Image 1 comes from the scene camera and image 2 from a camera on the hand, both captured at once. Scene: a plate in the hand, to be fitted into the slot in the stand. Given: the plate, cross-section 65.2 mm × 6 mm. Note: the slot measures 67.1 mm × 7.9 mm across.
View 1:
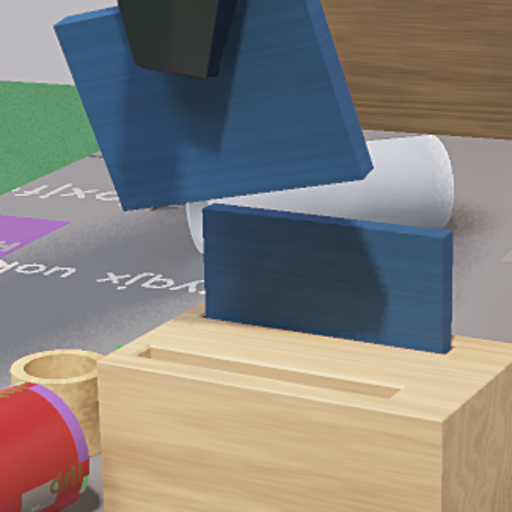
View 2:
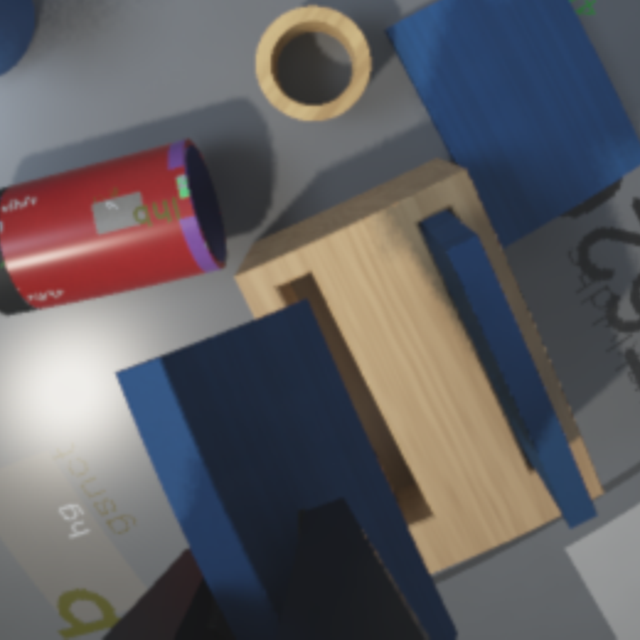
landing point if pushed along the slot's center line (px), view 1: (248, 364)
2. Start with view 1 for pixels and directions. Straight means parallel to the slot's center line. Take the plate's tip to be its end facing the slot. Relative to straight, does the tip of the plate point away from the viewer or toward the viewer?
away
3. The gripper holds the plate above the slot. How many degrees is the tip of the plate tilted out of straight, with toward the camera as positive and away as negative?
-5°
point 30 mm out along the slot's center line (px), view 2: (367, 475)
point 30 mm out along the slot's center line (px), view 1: (261, 247)
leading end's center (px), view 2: (369, 482)
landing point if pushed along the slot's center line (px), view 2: (358, 389)
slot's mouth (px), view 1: (263, 370)
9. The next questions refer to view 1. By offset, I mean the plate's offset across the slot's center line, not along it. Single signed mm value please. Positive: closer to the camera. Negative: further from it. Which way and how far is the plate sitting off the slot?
-4
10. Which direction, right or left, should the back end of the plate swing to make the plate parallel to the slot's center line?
right
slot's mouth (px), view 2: (360, 411)
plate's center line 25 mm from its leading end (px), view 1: (208, 91)
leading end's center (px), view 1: (244, 191)
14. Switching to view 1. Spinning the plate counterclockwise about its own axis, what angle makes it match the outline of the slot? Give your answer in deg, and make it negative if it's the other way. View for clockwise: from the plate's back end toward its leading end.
0
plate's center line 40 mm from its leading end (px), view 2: (285, 604)
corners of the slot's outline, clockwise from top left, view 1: (133, 354), (150, 344), (402, 386), (387, 397)
